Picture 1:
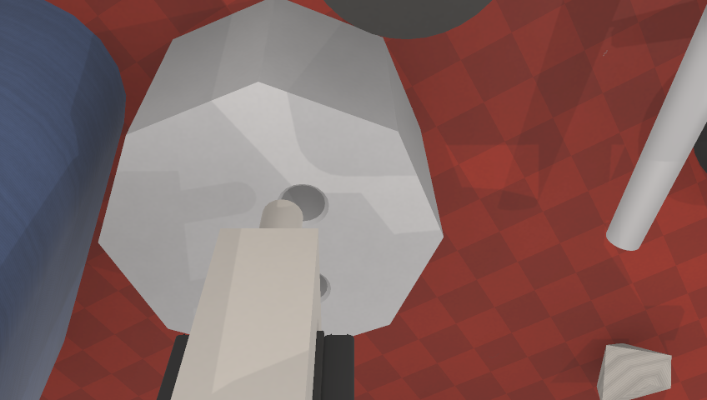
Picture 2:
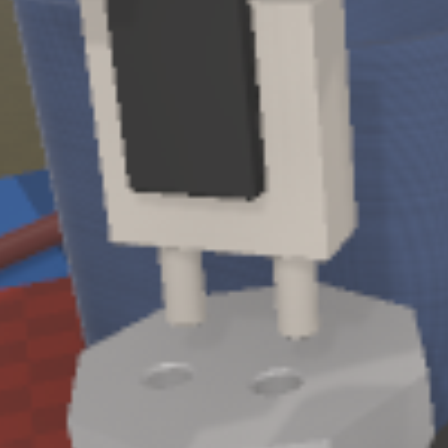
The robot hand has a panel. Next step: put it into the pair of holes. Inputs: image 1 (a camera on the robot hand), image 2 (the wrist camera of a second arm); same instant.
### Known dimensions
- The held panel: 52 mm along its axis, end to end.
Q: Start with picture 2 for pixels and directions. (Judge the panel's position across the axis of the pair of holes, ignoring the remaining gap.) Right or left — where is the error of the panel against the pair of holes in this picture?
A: Right

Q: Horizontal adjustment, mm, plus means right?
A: -5 mm

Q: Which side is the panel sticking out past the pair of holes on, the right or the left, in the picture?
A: right

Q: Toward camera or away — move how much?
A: 1 mm toward the camera.

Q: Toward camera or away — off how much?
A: 1 mm away from the camera.

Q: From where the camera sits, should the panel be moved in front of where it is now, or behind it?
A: in front

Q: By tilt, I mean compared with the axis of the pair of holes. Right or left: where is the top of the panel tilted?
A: right

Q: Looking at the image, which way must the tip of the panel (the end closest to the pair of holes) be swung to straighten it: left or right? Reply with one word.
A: right
